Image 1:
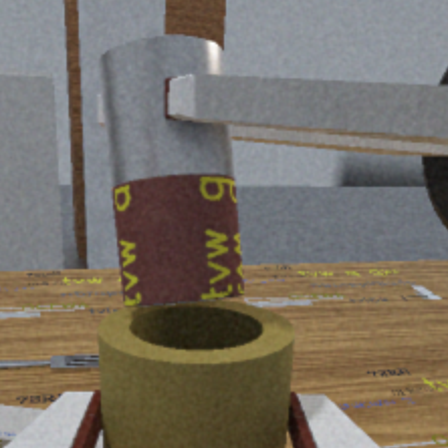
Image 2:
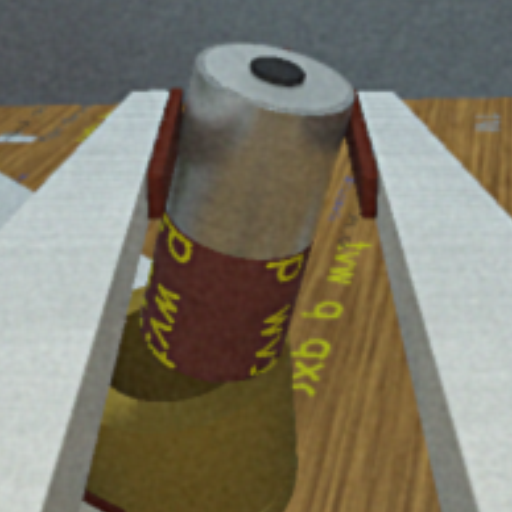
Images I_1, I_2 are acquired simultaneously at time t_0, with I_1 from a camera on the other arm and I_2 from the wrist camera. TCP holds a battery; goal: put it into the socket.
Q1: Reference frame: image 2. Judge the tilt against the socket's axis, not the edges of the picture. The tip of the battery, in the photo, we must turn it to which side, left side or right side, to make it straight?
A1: right
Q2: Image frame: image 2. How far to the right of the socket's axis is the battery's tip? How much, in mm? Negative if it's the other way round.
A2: 6.4
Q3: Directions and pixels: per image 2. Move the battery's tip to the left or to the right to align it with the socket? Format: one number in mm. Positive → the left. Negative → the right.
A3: 6.4
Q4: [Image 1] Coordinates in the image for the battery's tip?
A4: (184, 301)
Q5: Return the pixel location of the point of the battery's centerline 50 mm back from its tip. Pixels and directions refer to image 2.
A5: (276, 74)
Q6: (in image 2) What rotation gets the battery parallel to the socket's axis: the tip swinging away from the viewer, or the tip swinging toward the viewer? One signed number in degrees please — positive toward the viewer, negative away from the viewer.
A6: 5
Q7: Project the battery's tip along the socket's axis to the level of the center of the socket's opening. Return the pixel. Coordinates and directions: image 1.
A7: (184, 316)
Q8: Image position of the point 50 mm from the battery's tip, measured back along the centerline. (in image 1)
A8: (161, 59)
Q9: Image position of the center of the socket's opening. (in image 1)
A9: (196, 326)
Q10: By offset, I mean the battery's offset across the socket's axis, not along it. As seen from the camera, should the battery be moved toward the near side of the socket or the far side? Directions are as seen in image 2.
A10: far
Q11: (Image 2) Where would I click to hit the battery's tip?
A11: (212, 328)
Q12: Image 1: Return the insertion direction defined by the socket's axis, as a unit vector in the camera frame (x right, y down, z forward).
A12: [-0.03, 0.93, 0.36]
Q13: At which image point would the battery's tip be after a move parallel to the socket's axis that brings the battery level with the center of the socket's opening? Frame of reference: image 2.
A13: (213, 344)
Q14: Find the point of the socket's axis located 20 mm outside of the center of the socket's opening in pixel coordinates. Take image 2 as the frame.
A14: (167, 247)
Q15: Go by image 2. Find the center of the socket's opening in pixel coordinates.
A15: (177, 344)
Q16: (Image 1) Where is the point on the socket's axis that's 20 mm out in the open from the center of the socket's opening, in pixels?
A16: (198, 230)
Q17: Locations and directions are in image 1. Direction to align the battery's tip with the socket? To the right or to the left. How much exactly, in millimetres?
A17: Right, 2.6 mm
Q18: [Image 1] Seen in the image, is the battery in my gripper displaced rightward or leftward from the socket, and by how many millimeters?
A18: Leftward, 2.6 mm
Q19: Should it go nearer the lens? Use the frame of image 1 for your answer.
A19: Yes
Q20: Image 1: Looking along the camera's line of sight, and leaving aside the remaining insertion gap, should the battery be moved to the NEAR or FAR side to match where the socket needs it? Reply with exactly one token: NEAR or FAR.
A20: NEAR
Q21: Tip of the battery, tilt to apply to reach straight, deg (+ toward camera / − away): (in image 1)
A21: -15°
